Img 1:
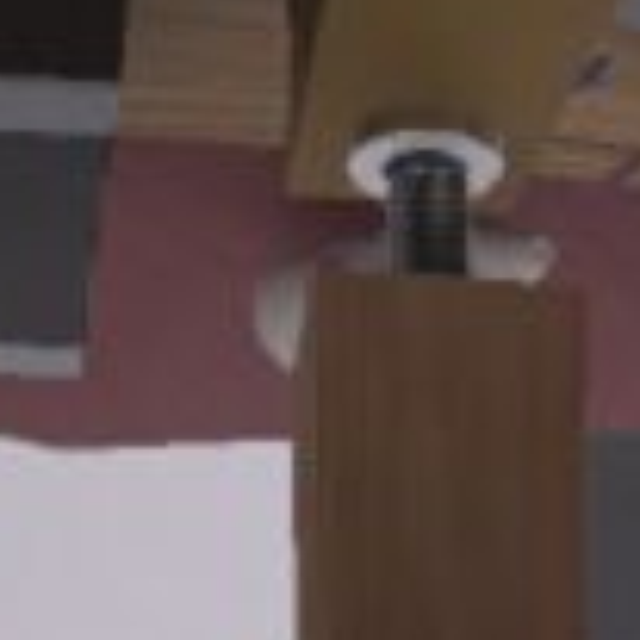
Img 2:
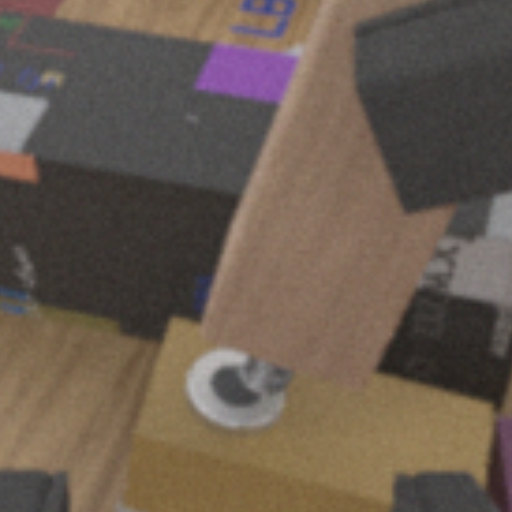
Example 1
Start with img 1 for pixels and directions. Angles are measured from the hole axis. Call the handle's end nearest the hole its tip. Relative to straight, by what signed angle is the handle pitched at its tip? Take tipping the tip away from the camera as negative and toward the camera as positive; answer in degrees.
-4°

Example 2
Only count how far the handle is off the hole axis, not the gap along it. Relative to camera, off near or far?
Near

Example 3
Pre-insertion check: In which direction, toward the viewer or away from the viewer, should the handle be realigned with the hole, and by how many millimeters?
Away from the viewer, 4.4 mm
